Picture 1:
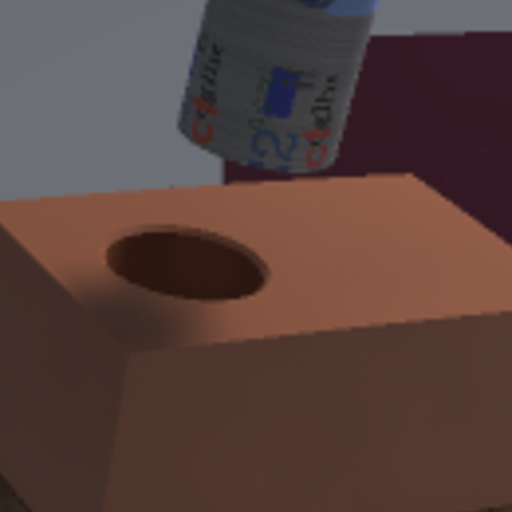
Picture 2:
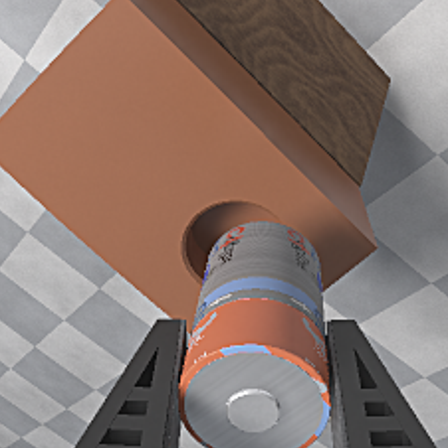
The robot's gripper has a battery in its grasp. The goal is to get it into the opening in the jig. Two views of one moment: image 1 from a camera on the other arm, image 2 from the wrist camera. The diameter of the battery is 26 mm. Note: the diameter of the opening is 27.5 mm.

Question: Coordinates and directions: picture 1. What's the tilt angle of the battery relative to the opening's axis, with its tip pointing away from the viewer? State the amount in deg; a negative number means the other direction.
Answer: -2

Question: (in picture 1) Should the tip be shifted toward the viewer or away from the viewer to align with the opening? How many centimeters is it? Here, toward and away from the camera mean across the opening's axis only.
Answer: Away, 0.84 cm
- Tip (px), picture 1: (255,142)
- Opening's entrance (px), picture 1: (185,261)
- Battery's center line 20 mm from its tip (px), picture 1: (285,26)
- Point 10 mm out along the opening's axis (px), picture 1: (195,208)
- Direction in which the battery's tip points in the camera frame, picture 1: [-0.26, 0.80, 0.54]
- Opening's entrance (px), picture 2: (236,250)
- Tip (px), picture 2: (263,272)
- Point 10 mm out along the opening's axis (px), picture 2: (235,268)
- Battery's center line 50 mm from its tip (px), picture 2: (253,408)
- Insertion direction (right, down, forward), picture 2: [-0.02, -0.34, 0.94]
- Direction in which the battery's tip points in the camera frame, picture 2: [0.02, -0.31, 0.95]
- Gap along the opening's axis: 2.68 cm
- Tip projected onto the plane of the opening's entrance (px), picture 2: (263,221)
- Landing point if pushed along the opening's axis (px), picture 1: (225,289)

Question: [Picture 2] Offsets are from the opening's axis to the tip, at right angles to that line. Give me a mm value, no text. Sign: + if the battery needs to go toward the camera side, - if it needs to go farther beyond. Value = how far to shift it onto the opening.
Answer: -9.0

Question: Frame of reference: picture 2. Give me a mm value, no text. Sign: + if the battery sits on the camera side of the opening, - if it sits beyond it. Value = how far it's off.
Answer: 9.0
